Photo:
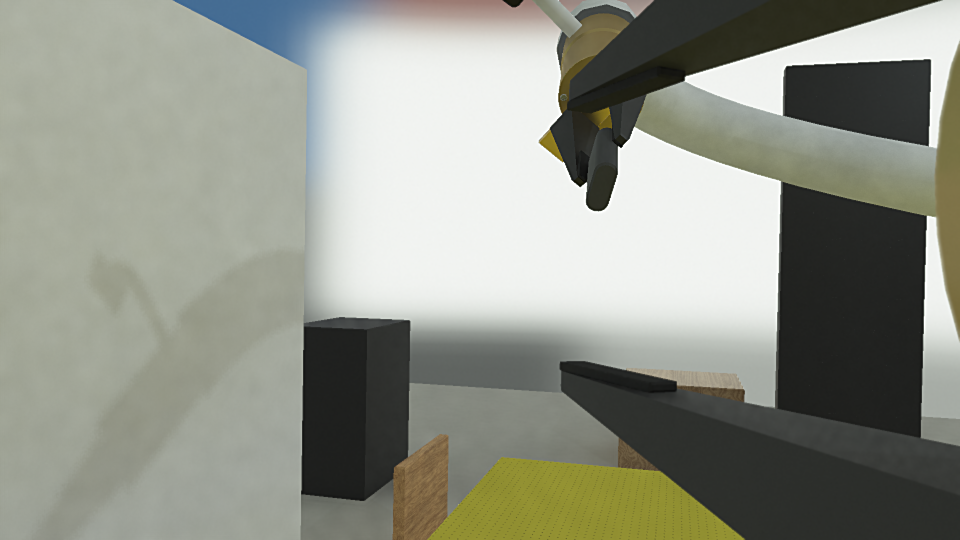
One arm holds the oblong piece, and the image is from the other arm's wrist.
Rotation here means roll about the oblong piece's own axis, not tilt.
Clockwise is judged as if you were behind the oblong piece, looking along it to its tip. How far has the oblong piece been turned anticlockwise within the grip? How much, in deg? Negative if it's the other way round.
-28
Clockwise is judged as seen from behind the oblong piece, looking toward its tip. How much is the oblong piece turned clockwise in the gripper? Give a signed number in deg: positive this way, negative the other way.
28
